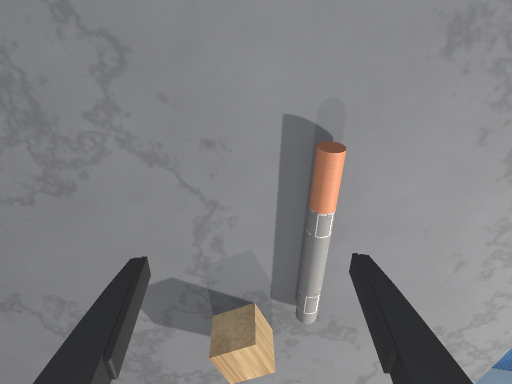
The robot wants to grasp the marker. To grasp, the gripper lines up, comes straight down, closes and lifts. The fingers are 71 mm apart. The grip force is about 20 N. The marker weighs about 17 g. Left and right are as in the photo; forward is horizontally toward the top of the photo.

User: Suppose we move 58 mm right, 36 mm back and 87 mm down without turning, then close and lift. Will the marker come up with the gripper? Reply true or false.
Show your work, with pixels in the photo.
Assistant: Open fingertips: (286, 208) and (400, 207)
Their height above the table: 7 mm
Way in: clear.
The fingers overlap it by 9 mm from their tips.
Width at the pads: 17 mm
Once gripped, the pads press on it about 5° from head-on.
Weight: about 17 g
Center of mass: (316, 243), 29 mm horizontally from the middle of where it's gripped
The pads can hold that.
Answer: true
